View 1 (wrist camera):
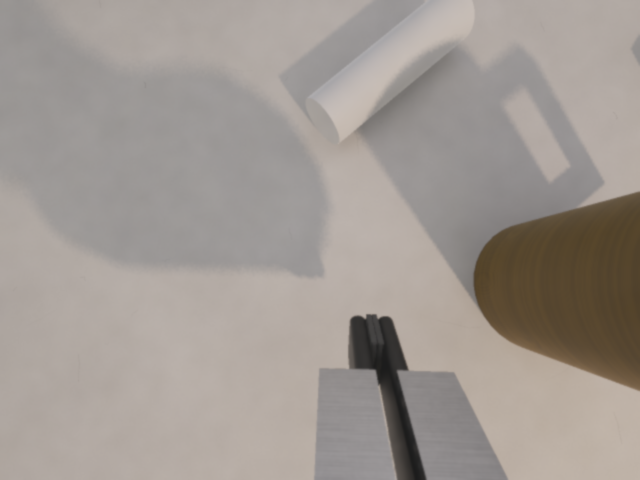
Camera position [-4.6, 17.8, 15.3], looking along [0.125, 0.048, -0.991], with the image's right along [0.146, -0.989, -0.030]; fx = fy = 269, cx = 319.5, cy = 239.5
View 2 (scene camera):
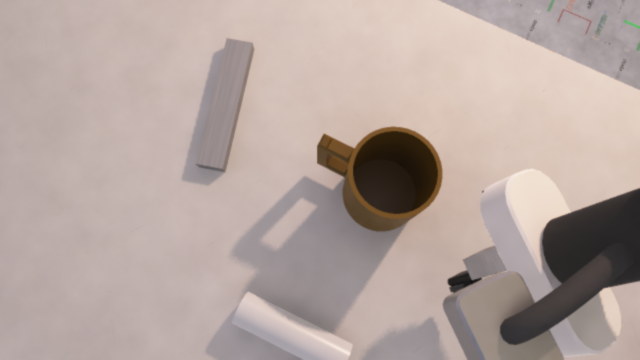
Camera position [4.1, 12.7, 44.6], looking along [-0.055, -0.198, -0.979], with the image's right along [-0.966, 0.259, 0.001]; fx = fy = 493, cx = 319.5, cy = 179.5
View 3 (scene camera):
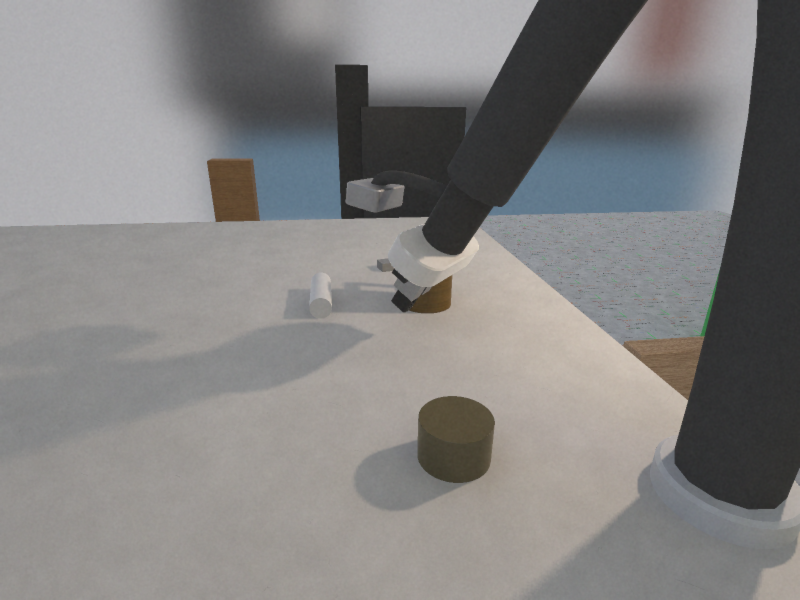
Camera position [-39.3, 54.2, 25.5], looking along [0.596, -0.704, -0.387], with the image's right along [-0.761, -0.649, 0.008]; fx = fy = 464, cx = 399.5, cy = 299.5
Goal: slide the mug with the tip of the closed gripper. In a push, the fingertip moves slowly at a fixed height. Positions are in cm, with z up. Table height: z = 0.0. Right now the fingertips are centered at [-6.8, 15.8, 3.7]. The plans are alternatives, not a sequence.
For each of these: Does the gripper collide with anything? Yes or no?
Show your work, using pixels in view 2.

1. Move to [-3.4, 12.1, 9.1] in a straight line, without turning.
Path of the gripper's tip: [458, 285] to [418, 248]
Height above the table: 3.7 cm to 9.1 cm
Nothing is in the way.
Answer: No

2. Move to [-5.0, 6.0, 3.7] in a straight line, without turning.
Path of the gripper's tip: [458, 285] to [401, 177]
Height above the table: 3.7 cm to 3.7 cm
After 5.2 cm, a finger hits the mug at [430, 198].
Answer: Yes

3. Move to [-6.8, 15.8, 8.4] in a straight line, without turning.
Path of the gripper's tip: [458, 285] to [476, 285]
Height above the table: 3.7 cm to 8.4 cm
Nothing is in the way.
Answer: No
